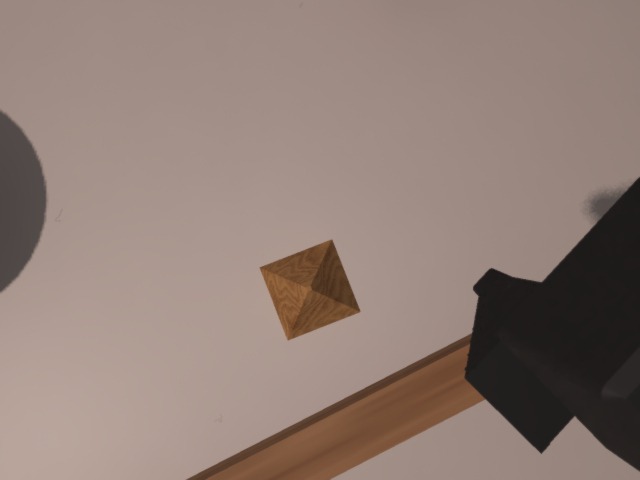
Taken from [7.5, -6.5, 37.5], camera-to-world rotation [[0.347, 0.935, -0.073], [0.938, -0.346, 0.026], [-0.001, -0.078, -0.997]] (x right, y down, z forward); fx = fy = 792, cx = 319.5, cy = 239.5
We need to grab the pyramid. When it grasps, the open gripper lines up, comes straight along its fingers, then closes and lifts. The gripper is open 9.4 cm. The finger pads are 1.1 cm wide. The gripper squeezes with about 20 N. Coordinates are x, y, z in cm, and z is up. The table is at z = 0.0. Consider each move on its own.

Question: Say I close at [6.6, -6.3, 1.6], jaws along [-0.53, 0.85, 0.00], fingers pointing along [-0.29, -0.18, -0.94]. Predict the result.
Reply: It slips out of the fingers as they lift.

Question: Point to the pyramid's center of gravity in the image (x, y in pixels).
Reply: [309, 289]

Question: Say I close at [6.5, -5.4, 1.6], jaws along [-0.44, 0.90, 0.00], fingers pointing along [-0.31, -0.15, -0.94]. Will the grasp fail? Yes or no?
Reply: Yes
